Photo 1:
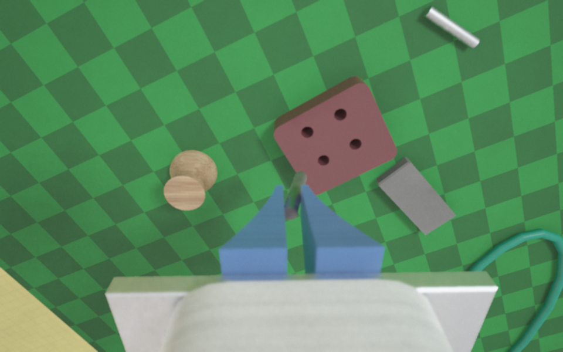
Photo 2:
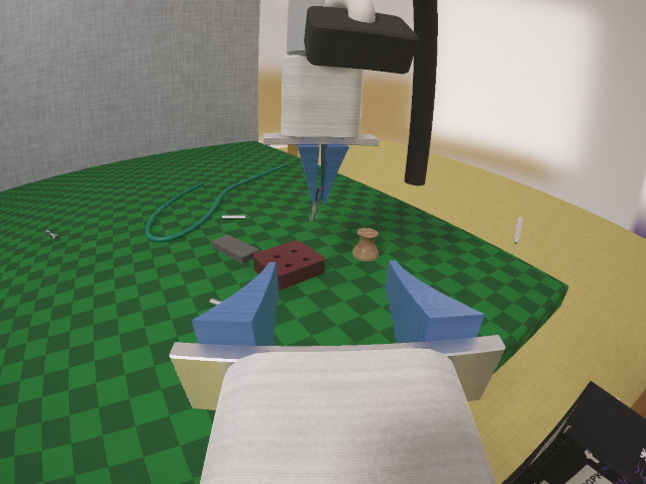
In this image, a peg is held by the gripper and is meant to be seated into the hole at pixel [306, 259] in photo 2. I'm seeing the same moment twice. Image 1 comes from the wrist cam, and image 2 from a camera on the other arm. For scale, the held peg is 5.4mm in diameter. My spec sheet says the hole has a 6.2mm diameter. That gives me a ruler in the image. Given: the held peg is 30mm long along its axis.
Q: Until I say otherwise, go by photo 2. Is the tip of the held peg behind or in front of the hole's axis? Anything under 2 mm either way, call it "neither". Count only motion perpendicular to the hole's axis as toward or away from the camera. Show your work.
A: Photo 2: tip at (312, 220), hole at (306, 259)
Photo 1: tip at (300, 176), hole at (307, 132)
Let g be the gap along the axis, d the offset away from photo 2's camera, and s the offset to the right in photo 2
s ≈ 4.7 mm
In photo 2 it looks 33.7 mm out along the axis: 0.87 g + 0.5 d = 33.7
In photo 1 it looks 17.8 mm out along the axis: 0.39 g + 0.86 d - 0.33 s = 17.8
Solving: g = 34.9 mm, d = 6.7 mm
Final answer: Behind
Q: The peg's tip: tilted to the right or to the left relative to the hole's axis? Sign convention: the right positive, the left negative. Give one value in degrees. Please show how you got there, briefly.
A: Tip at (312, 220)
20 mm back along its center line: (317, 199)
If it were straight, that would be at (312, 198)
The difference has a component of 4.8 px to the right
At about 1.19 px/mm, that's 4.8 / 1.19 = 4.0 mm
Its rear end leans asin(4.0 / 20) = 12° that way, so its tip points to the left
Final answer: -12
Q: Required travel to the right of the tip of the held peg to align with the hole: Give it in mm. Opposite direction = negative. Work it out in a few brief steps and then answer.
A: Tip at (312, 220), hole at (306, 259)
Gap along the axis ≈ 34.9 mm
Pushed straight in, it lands at (311, 255)
Its miss has a component of 5.2 px to the right
Scale that way ≈ 1.11 px/mm
Offset = 5.2 / 1.11 = 4.7 mm
Final answer: -4.7
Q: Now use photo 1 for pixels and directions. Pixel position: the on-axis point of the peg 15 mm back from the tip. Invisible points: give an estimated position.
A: (295, 193)
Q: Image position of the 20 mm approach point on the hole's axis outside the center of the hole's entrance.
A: (310, 148)
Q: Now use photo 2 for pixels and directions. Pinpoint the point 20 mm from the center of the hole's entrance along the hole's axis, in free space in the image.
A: (306, 239)
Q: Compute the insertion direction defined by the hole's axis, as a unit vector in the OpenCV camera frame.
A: [-0.04, 0.88, 0.48]
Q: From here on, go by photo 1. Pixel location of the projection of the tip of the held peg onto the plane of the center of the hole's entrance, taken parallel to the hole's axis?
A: (296, 143)
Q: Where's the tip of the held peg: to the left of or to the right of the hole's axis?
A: Left
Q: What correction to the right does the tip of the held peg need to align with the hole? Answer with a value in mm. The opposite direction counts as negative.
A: 6.6
